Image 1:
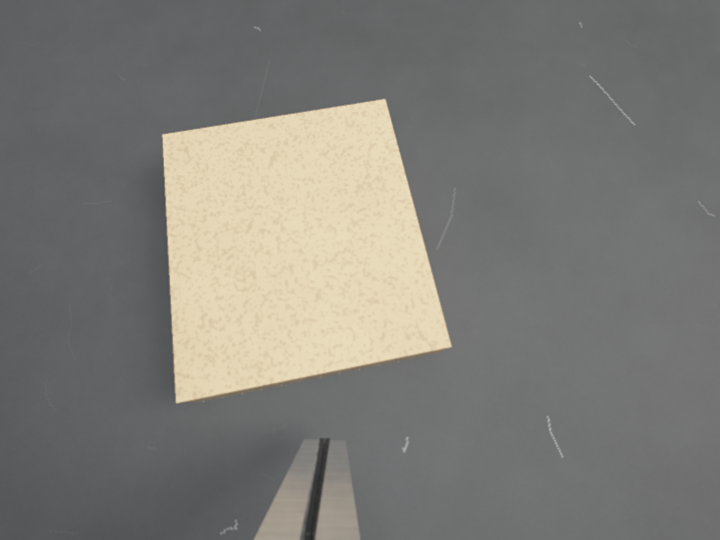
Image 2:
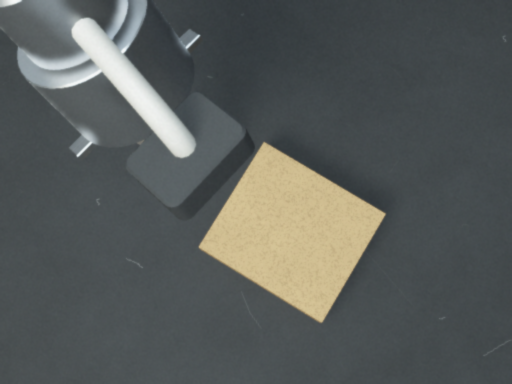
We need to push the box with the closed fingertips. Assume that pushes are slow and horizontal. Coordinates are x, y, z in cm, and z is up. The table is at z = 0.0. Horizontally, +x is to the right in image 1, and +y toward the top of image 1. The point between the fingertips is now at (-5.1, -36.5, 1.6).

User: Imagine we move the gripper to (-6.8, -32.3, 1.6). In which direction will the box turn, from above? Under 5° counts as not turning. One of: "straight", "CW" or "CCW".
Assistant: CW
